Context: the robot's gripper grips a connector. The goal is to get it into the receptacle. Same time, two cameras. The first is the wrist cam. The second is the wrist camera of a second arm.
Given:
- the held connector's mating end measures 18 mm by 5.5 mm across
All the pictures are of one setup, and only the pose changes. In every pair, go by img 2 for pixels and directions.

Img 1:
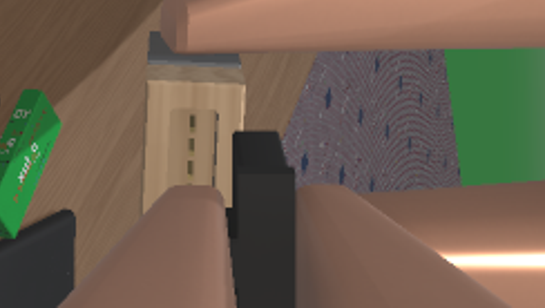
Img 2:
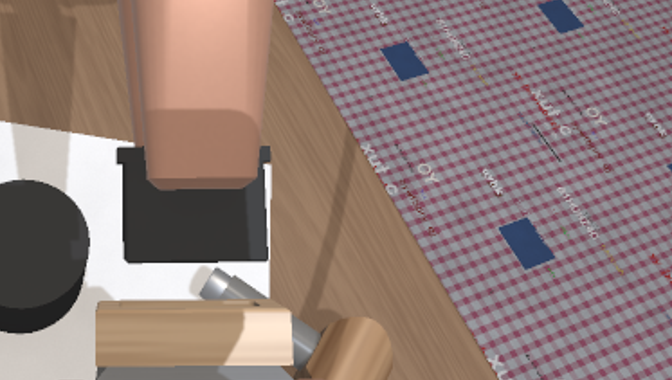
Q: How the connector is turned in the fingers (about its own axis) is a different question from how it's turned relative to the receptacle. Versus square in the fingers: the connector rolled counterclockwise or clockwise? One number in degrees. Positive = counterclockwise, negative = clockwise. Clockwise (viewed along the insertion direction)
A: 0.0
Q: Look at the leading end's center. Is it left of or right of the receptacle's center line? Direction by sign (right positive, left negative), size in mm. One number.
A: 0.9
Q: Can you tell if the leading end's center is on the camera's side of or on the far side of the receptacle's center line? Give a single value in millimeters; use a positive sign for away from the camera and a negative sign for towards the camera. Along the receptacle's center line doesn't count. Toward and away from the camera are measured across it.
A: -7.5

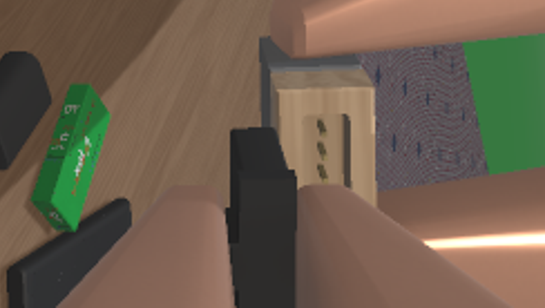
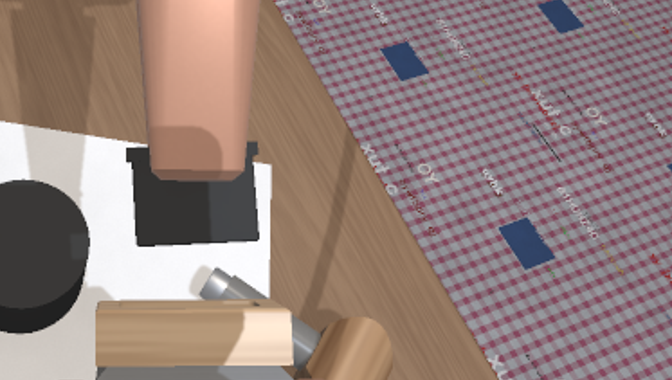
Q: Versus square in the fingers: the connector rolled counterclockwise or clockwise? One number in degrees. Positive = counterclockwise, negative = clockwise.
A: -0.1
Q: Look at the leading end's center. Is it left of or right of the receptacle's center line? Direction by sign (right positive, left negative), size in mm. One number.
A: 1.4
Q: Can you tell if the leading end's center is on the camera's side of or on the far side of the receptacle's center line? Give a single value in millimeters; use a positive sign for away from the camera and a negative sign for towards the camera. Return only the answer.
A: 10.2

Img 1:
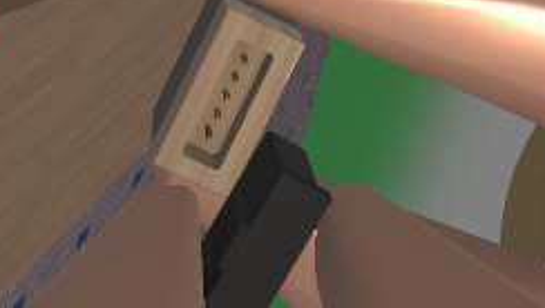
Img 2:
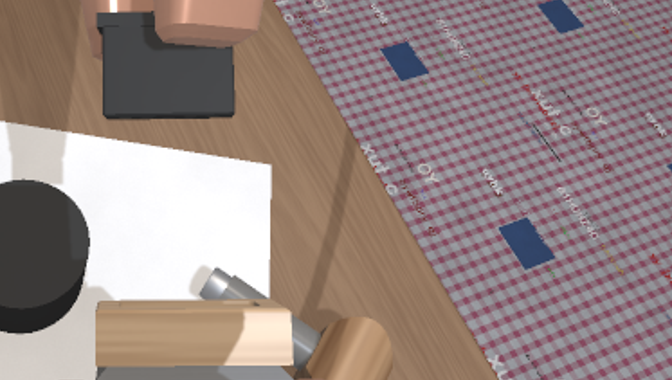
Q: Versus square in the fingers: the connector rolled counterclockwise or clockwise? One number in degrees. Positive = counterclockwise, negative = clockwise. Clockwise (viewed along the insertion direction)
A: -30.5
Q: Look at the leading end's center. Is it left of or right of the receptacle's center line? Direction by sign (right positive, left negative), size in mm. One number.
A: -2.1
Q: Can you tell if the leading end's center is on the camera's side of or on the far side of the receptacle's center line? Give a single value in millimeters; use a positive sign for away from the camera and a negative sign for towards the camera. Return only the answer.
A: -2.6

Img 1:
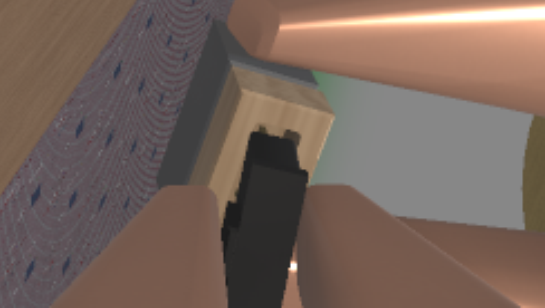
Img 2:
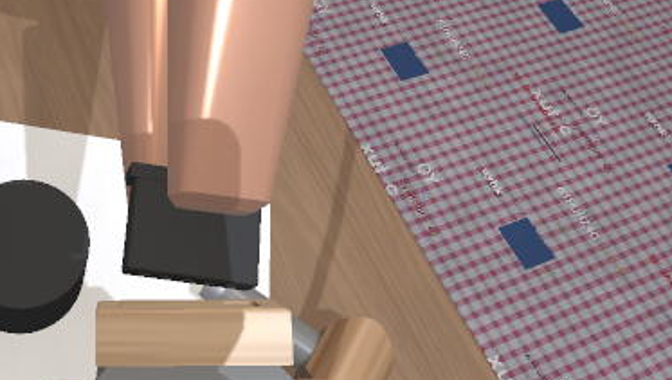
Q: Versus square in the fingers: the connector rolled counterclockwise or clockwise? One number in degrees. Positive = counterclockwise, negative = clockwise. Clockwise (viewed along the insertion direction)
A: -12.2
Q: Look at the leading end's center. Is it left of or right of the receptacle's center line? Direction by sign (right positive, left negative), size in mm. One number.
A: 0.1
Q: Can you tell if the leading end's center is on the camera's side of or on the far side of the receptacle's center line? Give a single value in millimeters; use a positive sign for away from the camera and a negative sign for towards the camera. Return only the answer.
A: 0.2

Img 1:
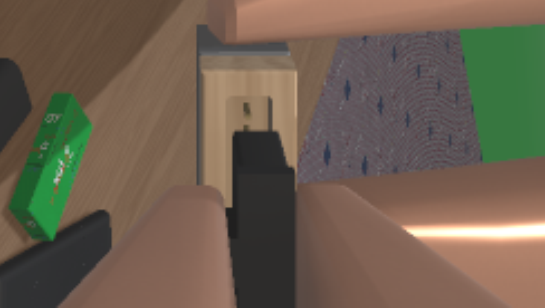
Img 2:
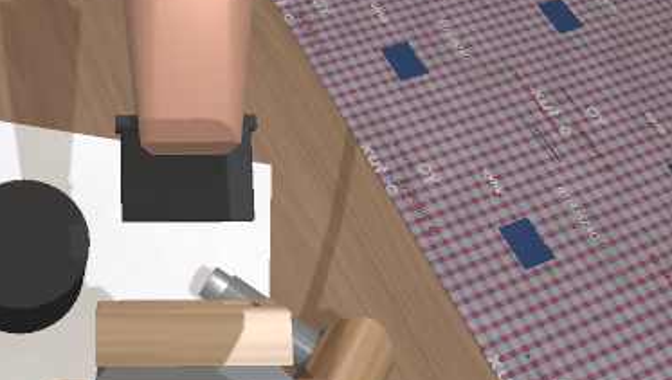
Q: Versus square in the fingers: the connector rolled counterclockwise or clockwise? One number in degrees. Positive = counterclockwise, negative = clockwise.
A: 0.0
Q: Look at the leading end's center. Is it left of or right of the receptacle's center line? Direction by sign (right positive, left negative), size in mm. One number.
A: 0.0
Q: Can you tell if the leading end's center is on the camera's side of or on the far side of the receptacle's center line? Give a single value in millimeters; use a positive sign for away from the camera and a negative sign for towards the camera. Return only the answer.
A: 0.0
